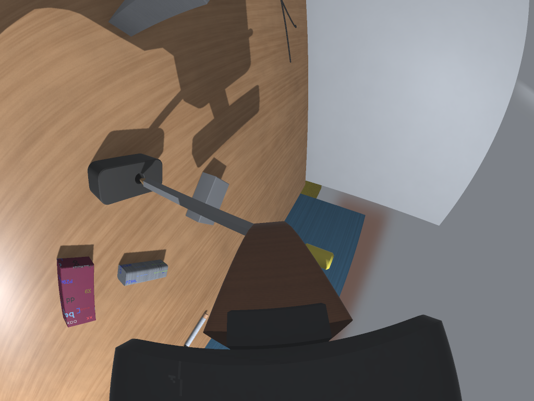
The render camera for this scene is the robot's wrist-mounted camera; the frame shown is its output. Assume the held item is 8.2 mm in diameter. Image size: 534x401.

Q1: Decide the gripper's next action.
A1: Move the held item 1 mm farther from the camera. Then push it straight in.

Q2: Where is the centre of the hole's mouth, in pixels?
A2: (139,178)

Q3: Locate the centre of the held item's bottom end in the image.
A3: (139,178)

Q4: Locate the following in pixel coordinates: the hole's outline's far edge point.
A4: (143,180)

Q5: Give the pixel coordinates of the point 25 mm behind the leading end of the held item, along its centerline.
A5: (156,187)

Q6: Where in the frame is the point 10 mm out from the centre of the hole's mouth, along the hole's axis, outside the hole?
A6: (145,181)

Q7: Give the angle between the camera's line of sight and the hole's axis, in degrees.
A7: 33.6

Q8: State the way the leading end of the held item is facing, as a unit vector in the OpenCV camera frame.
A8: [-0.88, -0.30, 0.38]

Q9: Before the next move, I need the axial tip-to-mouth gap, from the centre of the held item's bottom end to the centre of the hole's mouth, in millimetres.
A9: 1

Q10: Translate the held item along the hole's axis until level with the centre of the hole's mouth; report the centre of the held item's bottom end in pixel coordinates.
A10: (138,178)

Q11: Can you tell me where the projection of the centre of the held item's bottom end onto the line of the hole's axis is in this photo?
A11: (140,178)

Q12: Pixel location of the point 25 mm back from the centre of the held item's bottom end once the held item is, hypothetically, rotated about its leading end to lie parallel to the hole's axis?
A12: (156,187)
